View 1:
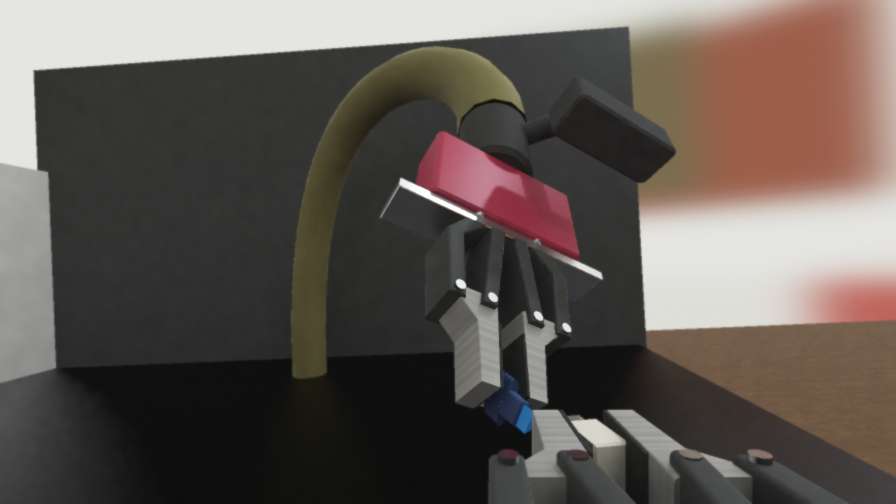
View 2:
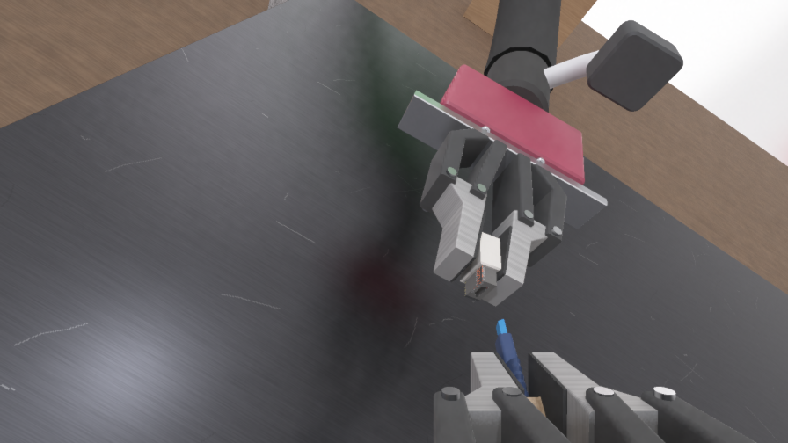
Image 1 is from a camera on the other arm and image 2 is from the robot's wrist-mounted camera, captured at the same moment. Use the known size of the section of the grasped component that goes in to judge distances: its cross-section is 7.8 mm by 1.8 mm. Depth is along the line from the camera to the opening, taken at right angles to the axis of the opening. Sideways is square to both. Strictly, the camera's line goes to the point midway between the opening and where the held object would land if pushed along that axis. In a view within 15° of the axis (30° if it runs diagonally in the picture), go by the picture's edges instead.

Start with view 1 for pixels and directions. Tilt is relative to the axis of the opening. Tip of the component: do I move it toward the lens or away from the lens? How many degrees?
Toward the lens, 9°
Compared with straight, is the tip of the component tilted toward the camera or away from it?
The tip is tilted 9° away from the camera.
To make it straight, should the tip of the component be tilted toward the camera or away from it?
The tip should be tilted 9° toward the camera.
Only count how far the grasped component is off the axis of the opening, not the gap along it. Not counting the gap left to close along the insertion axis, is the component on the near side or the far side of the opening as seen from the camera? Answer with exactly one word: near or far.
near
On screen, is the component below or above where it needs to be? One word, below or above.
below
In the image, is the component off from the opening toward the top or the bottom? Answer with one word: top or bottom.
bottom
